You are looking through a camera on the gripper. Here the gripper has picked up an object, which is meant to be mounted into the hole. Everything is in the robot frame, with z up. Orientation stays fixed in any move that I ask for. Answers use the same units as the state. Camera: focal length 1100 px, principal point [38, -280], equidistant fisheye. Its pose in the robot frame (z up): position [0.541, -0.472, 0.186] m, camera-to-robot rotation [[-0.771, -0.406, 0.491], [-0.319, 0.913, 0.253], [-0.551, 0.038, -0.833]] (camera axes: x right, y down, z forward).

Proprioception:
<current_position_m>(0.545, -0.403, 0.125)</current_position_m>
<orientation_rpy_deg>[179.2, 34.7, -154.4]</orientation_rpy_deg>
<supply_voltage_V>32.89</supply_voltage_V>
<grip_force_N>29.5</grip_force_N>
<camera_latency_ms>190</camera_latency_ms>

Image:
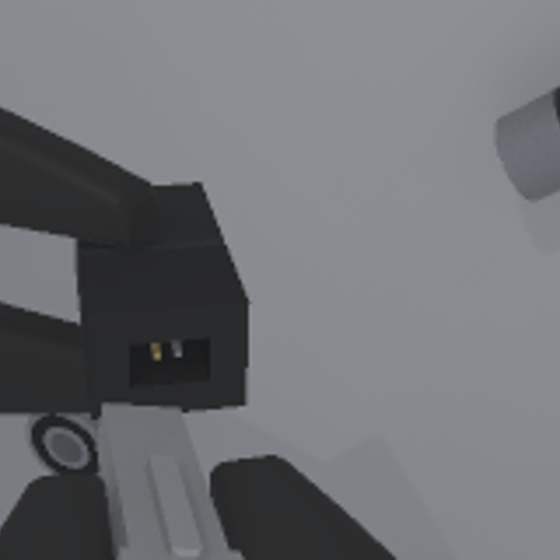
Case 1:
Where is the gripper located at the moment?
(0.545, -0.403, 0.125)
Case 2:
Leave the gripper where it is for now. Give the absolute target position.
(0.545, -0.403, 0.125)
